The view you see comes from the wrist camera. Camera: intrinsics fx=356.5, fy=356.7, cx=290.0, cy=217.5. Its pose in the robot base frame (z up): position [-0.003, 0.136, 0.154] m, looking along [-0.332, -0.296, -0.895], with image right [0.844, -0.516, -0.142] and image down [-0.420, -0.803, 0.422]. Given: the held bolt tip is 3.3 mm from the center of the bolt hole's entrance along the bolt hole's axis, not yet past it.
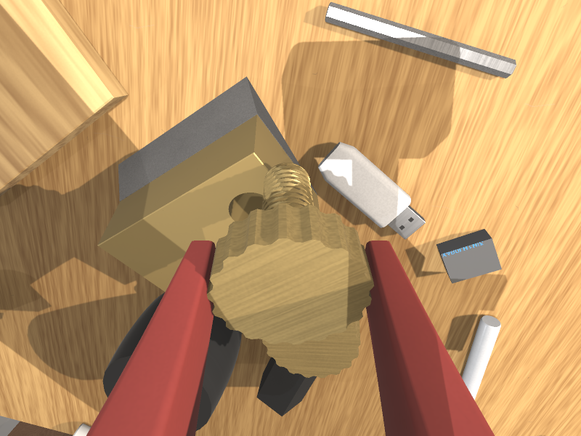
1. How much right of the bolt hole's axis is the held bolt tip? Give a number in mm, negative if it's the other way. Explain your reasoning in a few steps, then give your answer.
Tip at (287, 181), bolt hole at (251, 210)
Gap along the axis ≈ 3.3 mm
Pushed straight in, it lands at (286, 176)
Its miss has a component of 34.6 px right
Scale that way ≈ 2.79 px/mm
Offset = 34.6 / 2.79 = 12.4 mm
So: 12.4
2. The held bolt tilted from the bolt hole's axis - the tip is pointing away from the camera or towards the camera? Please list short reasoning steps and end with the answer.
Tip at (287, 181)
30 mm back along its center line: (289, 242)
If it were straight, that would be at (290, 245)
The difference has a component of 2.7 px towards the camera
At about 2.58 px/mm, that's 2.7 / 2.58 = 1.0 mm
Its back end leans asin(1.0 / 30) = 2° that way, so its tip points away from the camera
So: Away
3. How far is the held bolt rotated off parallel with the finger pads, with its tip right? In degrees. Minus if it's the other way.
-1
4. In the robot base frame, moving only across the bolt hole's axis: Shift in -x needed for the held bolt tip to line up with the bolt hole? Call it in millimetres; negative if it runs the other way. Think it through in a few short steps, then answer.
Move right ≈ -12.4 mm, along [0.81, -0.55, -0.19]
Move away from the camera ≈ 15.9 mm, along [-0.58, -0.77, -0.26]
x: -12.4 × 0.81 + 15.9 × -0.58 = -19.3 mm
So: 19.3
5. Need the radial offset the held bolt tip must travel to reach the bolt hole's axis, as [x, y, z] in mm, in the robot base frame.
[-19.3, -5.4, -1.9]
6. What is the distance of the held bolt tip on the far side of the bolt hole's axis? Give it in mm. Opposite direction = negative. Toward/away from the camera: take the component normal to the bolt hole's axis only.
-15.9
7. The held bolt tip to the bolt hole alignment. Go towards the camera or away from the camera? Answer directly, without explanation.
Away
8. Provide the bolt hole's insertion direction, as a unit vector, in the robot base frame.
[0.00, 0.32, -0.95]
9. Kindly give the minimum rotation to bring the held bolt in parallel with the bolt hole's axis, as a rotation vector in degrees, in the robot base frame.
[2, -1, 0]
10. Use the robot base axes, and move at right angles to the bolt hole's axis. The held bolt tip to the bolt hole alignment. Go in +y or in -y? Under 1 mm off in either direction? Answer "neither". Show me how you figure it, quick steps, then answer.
Move right ≈ -12.4 mm, along [0.81, -0.55, -0.19]
Move away from the camera ≈ 15.9 mm, along [-0.58, -0.77, -0.26]
y: -12.4 × -0.55 + 15.9 × -0.77 = -5.4 mm
So: -y
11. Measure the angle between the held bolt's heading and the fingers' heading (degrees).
4°
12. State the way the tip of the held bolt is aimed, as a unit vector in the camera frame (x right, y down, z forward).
[-0.03, -0.63, 0.77]
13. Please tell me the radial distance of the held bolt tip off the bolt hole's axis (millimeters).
20.2 mm
